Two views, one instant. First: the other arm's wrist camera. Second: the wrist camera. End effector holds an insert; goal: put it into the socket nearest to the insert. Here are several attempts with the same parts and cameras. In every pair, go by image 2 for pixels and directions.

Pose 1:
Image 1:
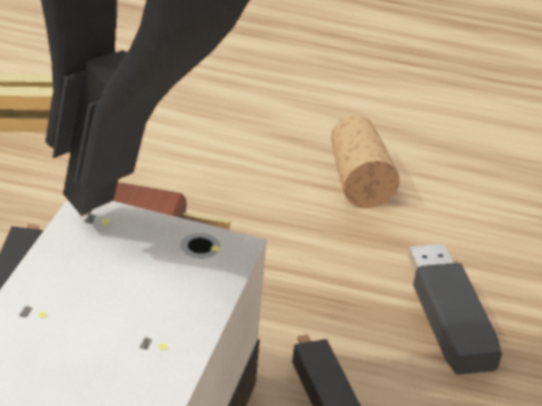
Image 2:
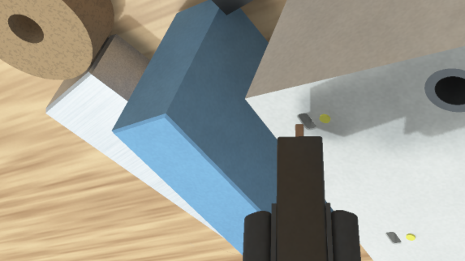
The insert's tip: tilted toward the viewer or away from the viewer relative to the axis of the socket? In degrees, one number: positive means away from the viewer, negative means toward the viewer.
4.8
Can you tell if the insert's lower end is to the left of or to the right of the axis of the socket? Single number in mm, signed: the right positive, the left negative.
-0.8
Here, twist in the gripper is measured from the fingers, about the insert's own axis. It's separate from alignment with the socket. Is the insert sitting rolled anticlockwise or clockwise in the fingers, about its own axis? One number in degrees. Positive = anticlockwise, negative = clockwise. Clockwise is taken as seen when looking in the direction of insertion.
0.0
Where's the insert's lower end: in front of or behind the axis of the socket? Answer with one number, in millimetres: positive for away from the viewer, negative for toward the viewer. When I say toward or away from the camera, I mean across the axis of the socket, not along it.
1.2
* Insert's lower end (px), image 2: [299, 130]
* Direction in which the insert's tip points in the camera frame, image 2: [-0.01, -0.76, 0.65]

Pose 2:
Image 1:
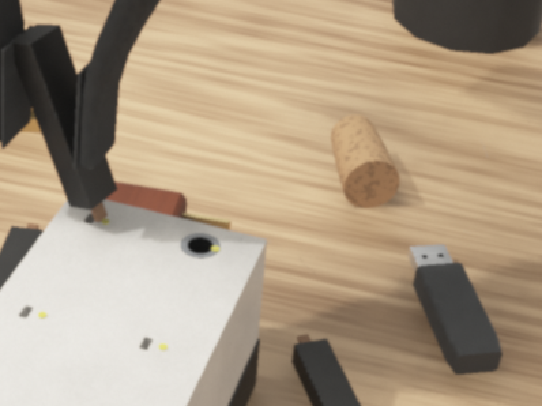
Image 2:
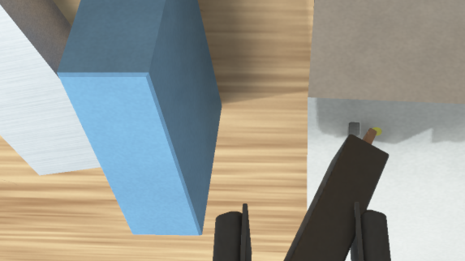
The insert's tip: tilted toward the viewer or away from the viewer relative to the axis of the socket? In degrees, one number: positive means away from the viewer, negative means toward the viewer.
3.6
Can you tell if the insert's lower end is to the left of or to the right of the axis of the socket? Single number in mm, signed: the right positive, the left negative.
3.0
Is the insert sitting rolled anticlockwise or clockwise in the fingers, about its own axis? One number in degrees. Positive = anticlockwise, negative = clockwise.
-18.7
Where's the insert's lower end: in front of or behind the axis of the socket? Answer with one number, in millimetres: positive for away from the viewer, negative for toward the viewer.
0.3
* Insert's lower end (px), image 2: [370, 134]
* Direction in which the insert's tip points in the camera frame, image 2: [0.37, -0.72, 0.59]

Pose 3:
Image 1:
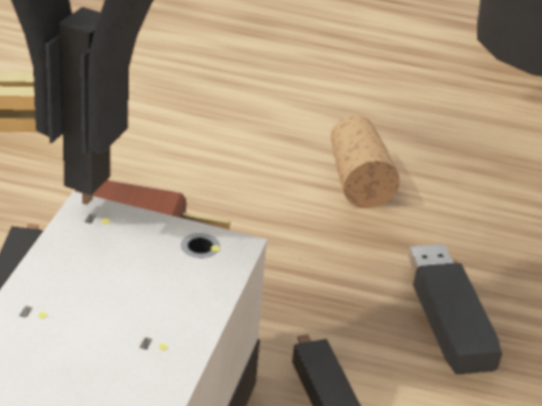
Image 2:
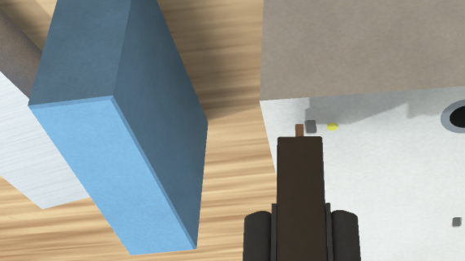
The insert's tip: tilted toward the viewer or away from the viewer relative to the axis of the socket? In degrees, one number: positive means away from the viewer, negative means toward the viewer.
3.0
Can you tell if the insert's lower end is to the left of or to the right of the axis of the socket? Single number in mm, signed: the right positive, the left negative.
-2.2
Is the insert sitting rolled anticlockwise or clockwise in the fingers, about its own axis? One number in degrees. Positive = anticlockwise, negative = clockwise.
0.0
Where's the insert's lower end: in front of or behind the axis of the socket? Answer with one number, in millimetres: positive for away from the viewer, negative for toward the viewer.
-2.7
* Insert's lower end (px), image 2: [299, 130]
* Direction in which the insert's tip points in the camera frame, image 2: [-0.01, -0.76, 0.65]

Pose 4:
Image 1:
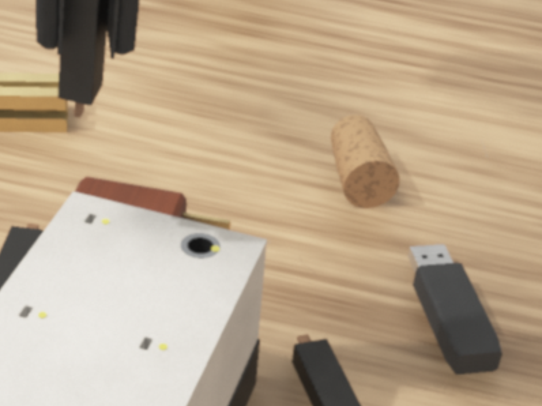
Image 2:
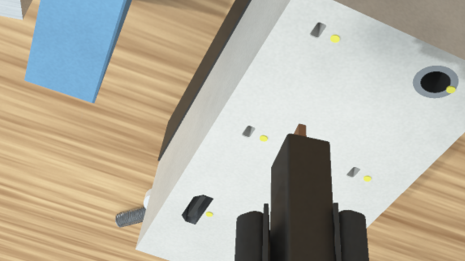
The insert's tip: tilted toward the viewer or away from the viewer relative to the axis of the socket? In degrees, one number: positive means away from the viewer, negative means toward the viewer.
-0.2
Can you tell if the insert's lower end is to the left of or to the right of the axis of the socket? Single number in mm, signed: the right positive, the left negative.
-1.4
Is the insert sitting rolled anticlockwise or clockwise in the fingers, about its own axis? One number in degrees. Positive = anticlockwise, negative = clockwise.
-18.7
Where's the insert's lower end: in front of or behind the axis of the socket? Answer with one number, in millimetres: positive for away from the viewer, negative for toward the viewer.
-1.2
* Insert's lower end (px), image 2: [299, 130]
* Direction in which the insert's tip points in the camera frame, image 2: [-0.01, -0.76, 0.65]
